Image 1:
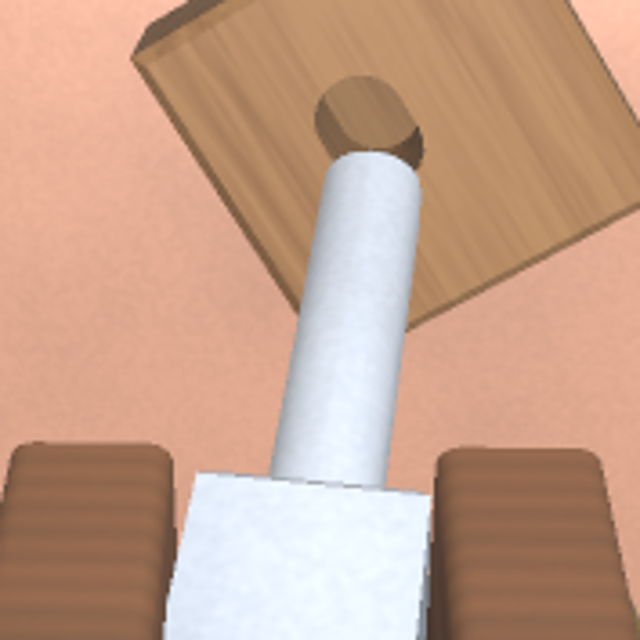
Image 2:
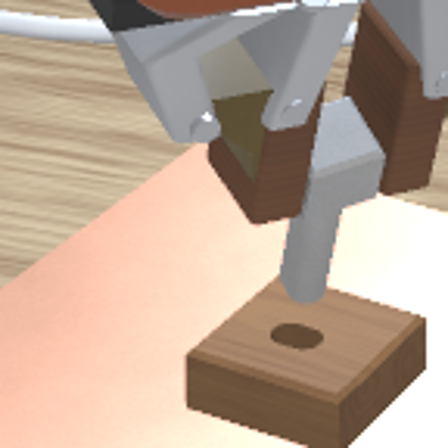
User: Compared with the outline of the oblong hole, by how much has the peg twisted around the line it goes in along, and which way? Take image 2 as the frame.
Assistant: Clockwise, 32°.

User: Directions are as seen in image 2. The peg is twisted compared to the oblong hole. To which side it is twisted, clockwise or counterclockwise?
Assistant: Clockwise

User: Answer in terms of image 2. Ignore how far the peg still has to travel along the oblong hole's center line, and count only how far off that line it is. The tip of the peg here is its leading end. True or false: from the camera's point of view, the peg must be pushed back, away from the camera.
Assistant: True

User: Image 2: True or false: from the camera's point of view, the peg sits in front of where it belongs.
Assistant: True

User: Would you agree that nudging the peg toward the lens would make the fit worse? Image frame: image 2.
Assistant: Yes

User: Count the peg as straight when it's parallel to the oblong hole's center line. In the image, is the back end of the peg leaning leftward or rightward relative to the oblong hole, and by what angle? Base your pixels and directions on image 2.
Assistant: Rightward, 6°

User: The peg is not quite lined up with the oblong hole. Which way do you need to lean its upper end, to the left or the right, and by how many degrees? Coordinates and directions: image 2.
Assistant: To the left, 6°

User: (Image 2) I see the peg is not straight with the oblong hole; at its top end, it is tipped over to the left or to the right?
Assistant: It is tipped to the right.

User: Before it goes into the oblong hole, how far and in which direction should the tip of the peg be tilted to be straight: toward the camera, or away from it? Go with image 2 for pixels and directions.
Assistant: 24° toward the camera

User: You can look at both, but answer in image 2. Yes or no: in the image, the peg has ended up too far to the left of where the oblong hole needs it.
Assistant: No

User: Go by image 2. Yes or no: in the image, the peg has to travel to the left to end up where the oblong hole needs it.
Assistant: Yes
